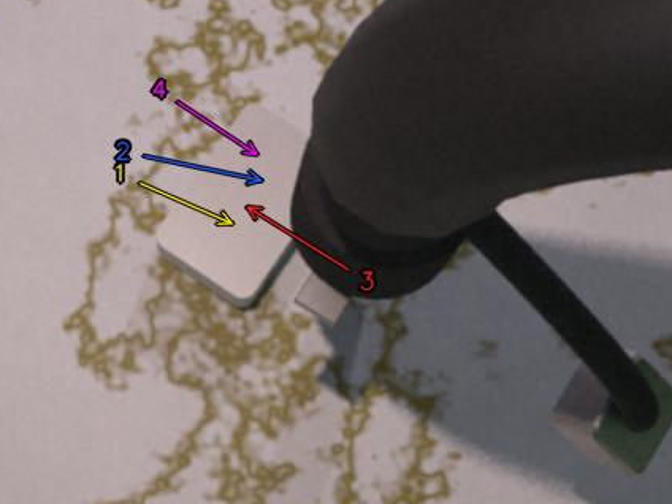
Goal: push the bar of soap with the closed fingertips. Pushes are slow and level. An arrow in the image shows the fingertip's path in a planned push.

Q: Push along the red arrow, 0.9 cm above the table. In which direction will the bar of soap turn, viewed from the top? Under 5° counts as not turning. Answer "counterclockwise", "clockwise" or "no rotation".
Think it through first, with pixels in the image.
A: The push goes from (348, 269) to (247, 207).
In the image, it goes mostly left.
The center of mass is at (247, 205).
The push's line passes through the center of mass.
Pushing left, through the center of mass, slides it with almost no turn.
Answer: no rotation
